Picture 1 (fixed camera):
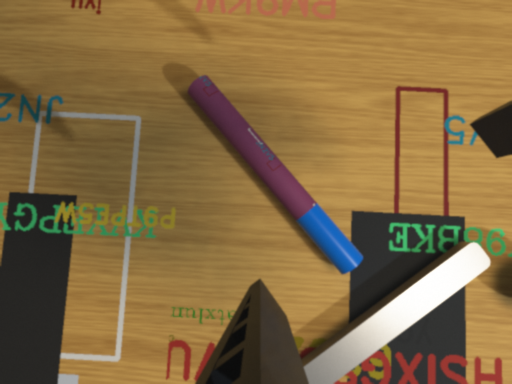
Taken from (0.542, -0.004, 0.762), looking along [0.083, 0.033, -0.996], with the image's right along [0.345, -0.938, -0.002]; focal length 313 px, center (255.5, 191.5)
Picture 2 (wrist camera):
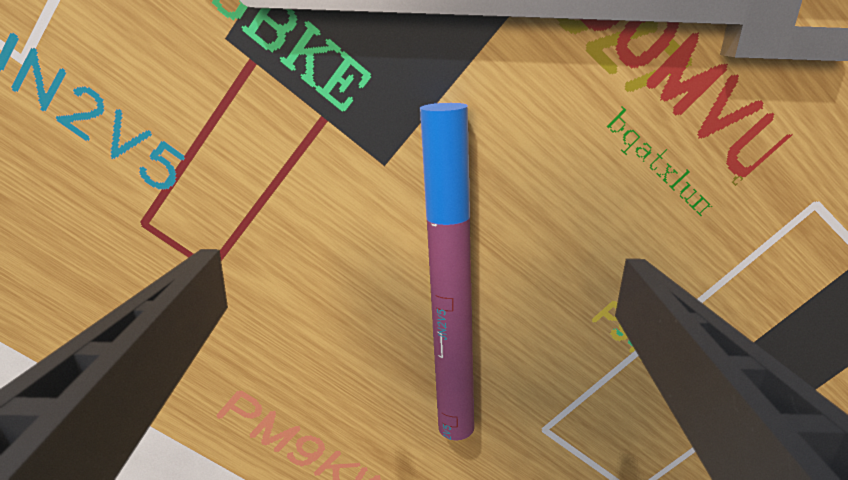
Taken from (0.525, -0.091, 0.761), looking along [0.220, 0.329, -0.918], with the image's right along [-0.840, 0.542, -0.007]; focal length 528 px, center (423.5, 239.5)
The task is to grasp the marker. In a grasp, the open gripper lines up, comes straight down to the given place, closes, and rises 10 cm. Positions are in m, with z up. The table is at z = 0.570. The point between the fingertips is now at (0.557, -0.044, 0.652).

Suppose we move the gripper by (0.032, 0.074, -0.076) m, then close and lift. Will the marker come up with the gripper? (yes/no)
yes
